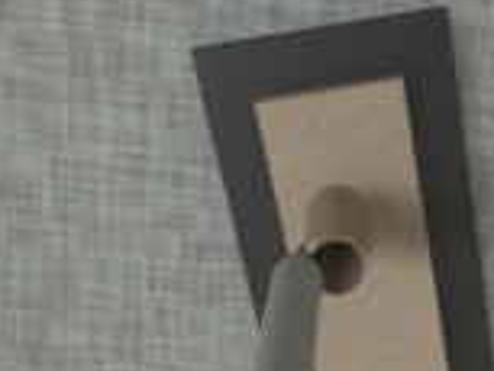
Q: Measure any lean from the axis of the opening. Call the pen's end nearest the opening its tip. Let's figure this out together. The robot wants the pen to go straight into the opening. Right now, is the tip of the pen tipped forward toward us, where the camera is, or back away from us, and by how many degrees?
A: Back away from us, 3 degrees.
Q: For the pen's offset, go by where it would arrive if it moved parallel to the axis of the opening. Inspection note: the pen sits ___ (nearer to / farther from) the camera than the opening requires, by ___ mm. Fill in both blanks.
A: Nearer to, 6.7 mm
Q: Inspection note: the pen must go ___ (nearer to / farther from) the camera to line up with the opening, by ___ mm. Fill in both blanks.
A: Farther from, 6.7 mm
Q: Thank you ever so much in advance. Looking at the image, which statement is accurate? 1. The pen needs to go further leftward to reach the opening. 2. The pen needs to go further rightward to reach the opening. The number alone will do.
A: 2
